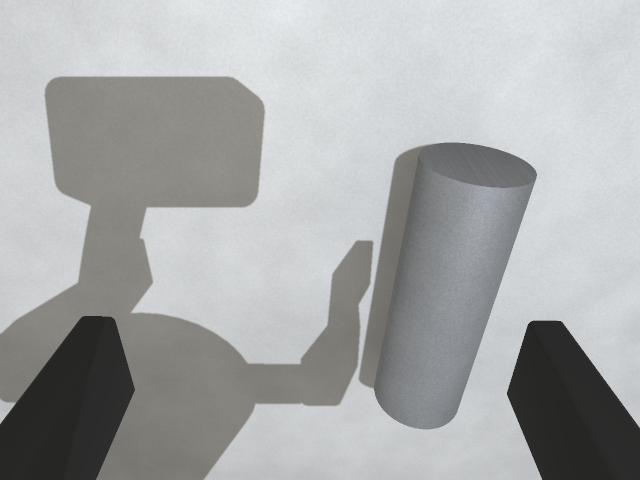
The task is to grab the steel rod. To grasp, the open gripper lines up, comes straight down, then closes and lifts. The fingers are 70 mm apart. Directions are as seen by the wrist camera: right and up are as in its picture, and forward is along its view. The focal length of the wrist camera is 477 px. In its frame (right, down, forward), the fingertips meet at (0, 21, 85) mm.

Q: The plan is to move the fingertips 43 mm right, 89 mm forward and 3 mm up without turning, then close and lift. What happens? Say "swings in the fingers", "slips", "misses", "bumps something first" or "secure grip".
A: secure grip

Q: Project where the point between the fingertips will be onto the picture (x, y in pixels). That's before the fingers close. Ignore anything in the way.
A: (439, 290)

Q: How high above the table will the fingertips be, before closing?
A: 11 mm

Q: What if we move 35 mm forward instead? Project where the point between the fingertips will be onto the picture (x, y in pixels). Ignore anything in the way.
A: (320, 323)
